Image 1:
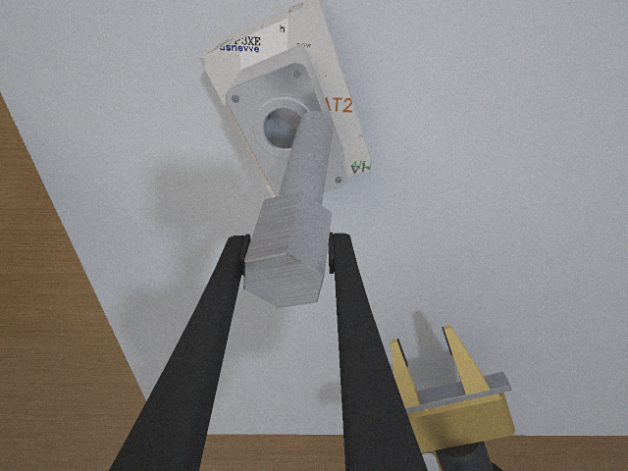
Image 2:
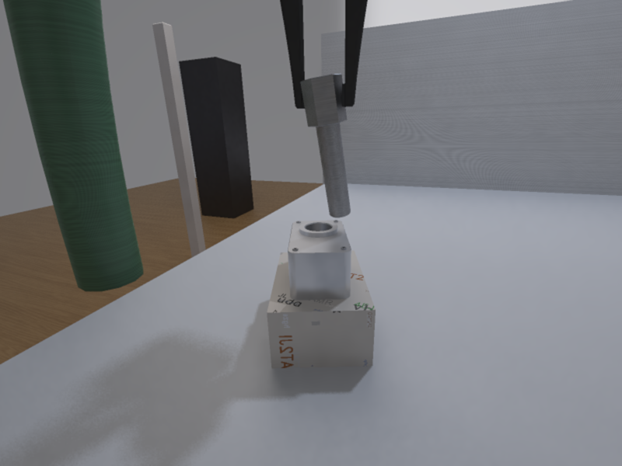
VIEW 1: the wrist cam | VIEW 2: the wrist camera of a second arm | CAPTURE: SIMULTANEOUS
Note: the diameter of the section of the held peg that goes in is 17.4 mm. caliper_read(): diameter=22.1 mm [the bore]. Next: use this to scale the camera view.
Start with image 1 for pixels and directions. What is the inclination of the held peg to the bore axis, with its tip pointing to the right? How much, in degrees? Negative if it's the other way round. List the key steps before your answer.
Tip at (316, 126)
50 mm back along its center line: (303, 186)
If it were straight, that would be at (316, 173)
The difference has a component of 11.6 px to the left
At about 2.49 px/mm, that's 11.6 / 2.49 = 4.7 mm
Its rear end leans asin(4.7 / 50) = 5° that way, so its tip points to the right
Answer: 5
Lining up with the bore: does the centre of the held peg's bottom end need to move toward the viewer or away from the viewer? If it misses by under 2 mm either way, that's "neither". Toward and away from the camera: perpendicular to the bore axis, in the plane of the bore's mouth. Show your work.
Image 1: tip at (316, 126), bore at (284, 129)
Image 2: tip at (340, 214), bore at (318, 226)
Let g be the gap along the axis, d the offset away from image 1's camera, and s the offset to the right in image 1
s ≈ 16.1 mm
In image 1 it looks -4.8 mm out along the axis: 0.37 g + 0.92 d - 0.09 s = -4.8
In image 2 it looks 9.8 mm out along the axis: 0.95 g - 0.28 d - 0.14 s = 9.8
Solving: g = 10.4 mm, d = -7.8 mm
Answer: away
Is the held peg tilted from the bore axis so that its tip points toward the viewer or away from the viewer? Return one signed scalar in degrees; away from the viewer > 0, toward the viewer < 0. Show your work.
If it were straight, the held peg would be seen about 21° from end-on
It's seen about 29° from end-on
Its rear end leans 29 - 21 = 8° away from the viewer, so its tip points toward the viewer
Answer: -8
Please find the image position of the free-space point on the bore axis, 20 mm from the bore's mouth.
(281, 145)
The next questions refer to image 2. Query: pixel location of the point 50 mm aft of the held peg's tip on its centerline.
(331, 152)
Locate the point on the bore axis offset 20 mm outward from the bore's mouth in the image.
(318, 202)
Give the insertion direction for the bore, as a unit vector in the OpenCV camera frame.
[0.02, 0.94, 0.33]
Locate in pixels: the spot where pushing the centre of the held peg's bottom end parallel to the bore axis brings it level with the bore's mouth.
(340, 226)
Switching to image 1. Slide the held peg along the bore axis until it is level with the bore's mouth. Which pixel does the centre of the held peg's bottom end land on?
(316, 118)
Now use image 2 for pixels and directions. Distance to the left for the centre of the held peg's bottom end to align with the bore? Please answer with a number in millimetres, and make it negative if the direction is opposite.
17.9
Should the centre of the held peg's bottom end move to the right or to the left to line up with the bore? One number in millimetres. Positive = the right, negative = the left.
-17.9
